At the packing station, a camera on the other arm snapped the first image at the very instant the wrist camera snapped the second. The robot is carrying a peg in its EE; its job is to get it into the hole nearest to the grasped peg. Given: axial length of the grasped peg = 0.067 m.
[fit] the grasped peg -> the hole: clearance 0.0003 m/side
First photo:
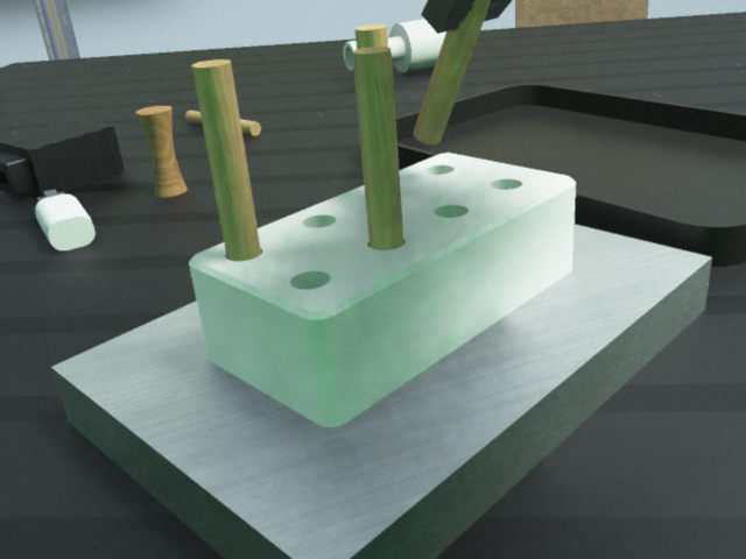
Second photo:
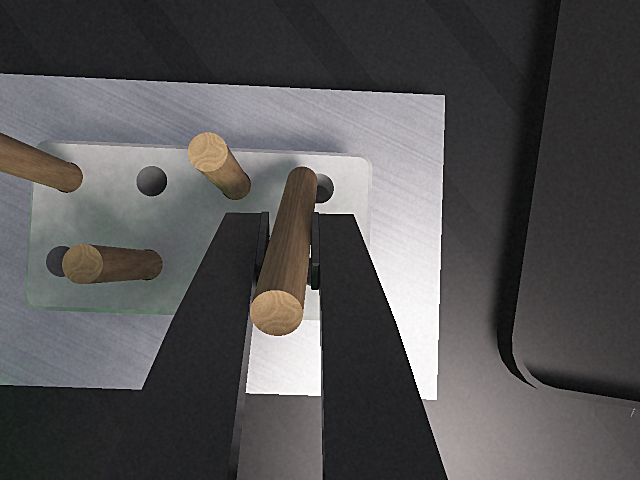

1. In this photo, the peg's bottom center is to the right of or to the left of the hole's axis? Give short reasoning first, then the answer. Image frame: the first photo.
Bottom at (427, 135), hole at (439, 169)
Gap along the axis ≈ 11.5 mm
Pushed straight in, it lands at (429, 174)
Its miss has a component of 10.6 px to the left
Scale that way ≈ 3.41 px/mm
Offset = 10.6 / 3.41 = 3.1 mm
Final answer: left
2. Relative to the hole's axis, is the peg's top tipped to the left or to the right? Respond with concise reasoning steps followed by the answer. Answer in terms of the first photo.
Bottom at (427, 135)
30 mm back along its center line: (459, 41)
If it were straight, that would be at (422, 26)
The difference has a component of 36.3 px to the right
At about 3.84 px/mm, that's 36.3 / 3.84 = 9.5 mm
Its top leans asin(9.5 / 30) = 18° that way, so its bottom points to the left
Final answer: right
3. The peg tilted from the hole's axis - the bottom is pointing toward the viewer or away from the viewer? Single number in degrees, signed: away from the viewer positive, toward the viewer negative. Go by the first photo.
+20
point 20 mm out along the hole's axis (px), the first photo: (436, 102)
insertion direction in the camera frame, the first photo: [0.08, 0.89, 0.44]
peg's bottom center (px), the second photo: (302, 181)
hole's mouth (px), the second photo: (318, 188)
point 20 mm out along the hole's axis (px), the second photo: (320, 176)
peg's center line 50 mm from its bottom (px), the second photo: (286, 264)
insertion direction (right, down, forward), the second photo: [-0.03, 0.05, 1.00]
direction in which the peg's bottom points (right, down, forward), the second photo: [0.03, -0.40, 0.91]
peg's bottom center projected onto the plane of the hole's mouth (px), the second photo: (302, 187)
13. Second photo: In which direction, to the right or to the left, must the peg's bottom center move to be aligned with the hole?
right
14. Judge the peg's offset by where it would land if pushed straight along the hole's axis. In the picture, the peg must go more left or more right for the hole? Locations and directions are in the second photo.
More right
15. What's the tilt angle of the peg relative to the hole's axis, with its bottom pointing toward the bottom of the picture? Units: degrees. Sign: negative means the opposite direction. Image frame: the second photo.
-27
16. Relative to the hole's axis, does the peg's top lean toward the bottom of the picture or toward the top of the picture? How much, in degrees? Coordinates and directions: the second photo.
down, 27°
